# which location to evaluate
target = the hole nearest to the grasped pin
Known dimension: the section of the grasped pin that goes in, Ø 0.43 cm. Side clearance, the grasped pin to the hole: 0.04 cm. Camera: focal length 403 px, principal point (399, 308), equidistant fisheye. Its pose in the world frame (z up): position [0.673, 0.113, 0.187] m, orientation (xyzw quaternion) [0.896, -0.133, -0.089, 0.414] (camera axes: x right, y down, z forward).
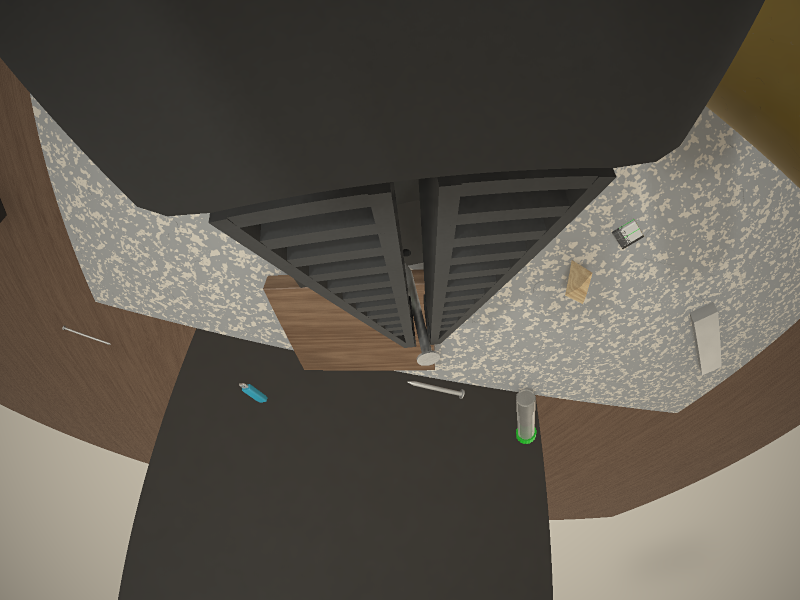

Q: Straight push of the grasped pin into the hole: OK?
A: No. Swing the grasped pin's tail end 12° to the left, pivoting on its tip. Move the grasped pin 2.9 mm nearer to the camera. Then push it straight in.
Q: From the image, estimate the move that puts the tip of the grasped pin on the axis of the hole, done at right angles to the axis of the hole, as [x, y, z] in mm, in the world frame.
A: [1.0, 2.7, 0.0]
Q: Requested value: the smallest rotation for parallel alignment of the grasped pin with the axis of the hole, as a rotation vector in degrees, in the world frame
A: [-3, -11, 0]
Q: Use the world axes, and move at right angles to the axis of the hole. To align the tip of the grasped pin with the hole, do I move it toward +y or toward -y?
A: +y
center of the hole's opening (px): (406, 252)
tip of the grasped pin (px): (405, 263)
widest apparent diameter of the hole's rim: 10 px
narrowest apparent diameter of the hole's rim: 7 px
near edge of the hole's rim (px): (406, 249)
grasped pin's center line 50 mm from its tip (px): (425, 345)
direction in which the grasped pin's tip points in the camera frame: [-0.16, -0.75, 0.64]
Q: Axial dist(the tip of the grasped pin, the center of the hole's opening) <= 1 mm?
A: no
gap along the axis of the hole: 4.8 mm
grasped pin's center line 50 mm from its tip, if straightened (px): (400, 347)
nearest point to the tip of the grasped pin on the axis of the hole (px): (405, 259)
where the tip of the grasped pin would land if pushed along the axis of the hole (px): (405, 257)
